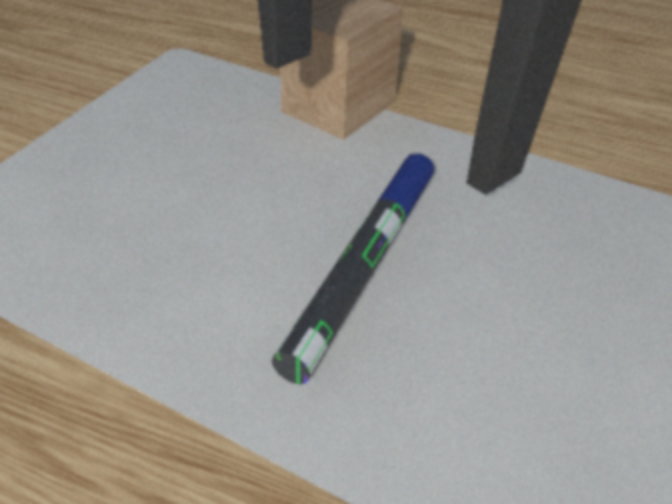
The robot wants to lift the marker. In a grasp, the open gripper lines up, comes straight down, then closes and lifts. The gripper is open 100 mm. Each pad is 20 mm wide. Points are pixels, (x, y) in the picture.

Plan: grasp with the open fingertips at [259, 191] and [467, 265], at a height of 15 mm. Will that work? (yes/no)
no
